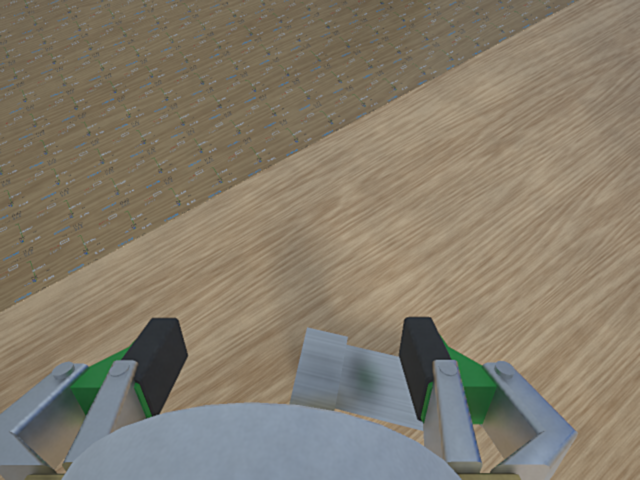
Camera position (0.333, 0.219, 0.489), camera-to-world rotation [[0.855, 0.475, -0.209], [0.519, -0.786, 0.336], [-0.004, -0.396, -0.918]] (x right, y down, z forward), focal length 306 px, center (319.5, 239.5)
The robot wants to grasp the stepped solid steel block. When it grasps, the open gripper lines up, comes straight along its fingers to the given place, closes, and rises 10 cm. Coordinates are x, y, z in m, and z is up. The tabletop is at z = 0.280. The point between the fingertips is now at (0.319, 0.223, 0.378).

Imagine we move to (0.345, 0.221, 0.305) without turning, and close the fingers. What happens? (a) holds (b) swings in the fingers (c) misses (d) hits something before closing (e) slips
a
